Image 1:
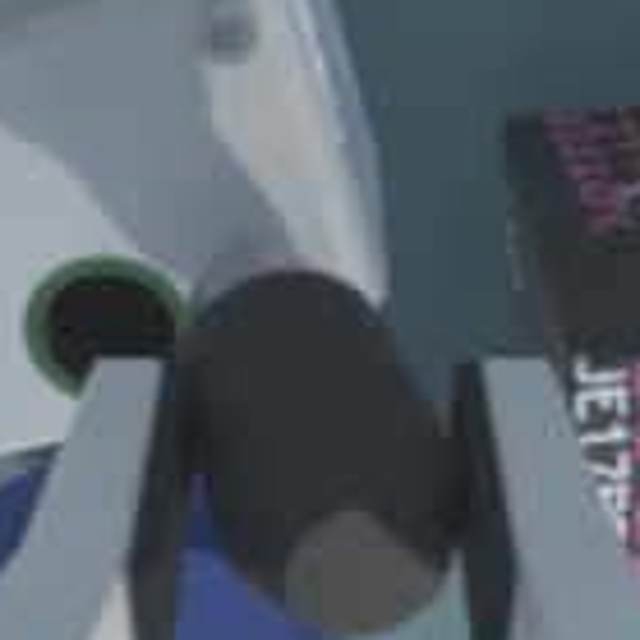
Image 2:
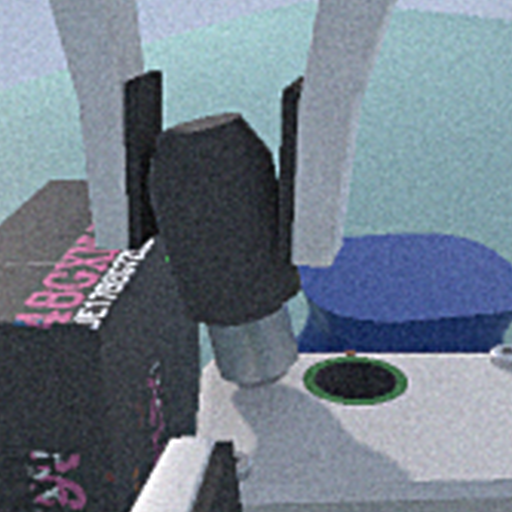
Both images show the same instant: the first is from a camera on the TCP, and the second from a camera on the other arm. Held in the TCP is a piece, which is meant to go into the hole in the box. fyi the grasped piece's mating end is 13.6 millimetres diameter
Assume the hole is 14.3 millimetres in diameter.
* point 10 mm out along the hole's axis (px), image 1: (96, 387)

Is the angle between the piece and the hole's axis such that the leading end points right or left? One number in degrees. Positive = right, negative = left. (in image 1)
-13.5

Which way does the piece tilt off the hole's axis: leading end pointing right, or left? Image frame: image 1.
left
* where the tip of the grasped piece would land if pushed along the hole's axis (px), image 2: (262, 386)
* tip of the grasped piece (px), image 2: (262, 374)
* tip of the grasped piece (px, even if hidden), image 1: (252, 293)
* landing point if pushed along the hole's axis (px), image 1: (252, 282)
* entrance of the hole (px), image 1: (109, 334)

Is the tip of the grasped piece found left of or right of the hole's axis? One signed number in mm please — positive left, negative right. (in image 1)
-13.4

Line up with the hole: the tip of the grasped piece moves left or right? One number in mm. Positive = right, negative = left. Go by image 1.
-13.4
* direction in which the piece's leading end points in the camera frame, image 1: [-0.24, -0.53, 0.82]

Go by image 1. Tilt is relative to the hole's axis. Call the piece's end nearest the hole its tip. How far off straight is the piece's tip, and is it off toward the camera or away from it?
2.9°, away from the camera
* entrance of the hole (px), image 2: (355, 379)
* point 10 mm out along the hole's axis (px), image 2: (358, 326)

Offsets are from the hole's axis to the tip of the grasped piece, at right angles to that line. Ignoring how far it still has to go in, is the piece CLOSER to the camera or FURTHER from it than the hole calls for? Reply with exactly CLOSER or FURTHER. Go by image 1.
CLOSER

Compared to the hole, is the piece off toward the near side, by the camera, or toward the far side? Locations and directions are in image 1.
Toward the near side, 8.8 mm.
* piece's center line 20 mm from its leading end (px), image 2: (233, 263)

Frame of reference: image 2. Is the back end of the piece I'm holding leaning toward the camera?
No.

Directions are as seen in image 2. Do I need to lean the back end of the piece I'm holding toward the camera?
Yes.

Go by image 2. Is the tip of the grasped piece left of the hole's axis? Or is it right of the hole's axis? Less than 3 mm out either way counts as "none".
left

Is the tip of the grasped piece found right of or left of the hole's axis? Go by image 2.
left
